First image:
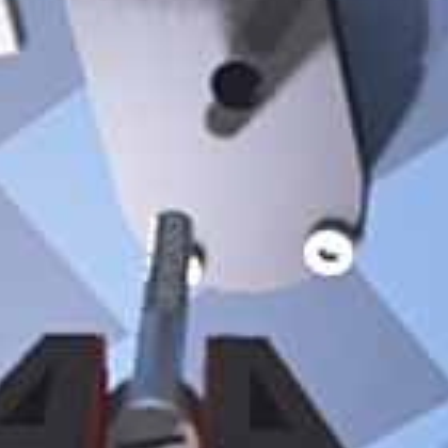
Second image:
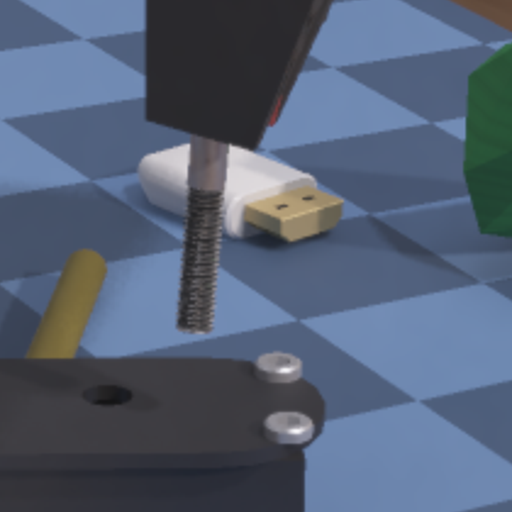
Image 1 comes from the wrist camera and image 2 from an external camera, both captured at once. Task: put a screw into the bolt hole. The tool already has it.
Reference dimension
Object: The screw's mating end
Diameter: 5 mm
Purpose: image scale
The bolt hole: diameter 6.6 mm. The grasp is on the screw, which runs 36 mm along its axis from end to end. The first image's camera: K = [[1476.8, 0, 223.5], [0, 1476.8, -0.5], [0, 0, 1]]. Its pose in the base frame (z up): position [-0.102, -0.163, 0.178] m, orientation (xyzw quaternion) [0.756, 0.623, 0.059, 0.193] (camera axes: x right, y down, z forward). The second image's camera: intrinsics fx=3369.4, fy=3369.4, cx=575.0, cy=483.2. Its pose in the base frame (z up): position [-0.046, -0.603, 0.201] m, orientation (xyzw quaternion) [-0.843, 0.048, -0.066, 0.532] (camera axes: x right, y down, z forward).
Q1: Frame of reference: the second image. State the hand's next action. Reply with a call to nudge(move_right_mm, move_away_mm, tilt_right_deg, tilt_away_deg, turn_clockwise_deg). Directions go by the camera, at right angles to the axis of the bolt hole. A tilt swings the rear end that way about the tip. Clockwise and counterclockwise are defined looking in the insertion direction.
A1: nudge(-10.9, 7.5, -4, -7, 0)
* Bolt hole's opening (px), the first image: [237, 85]
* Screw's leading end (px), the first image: [172, 226]
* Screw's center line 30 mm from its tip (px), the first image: [155, 402]
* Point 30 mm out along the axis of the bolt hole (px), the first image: [193, 212]
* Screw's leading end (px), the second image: [194, 329]
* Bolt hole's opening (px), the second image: [107, 395]
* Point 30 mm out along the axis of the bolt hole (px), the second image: [107, 177]
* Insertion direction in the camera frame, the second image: [-0.06, 0.90, 0.43]
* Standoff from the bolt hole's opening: 12.6 mm
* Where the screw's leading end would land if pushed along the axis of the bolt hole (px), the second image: [192, 420]
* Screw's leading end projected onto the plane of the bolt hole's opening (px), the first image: [192, 173]
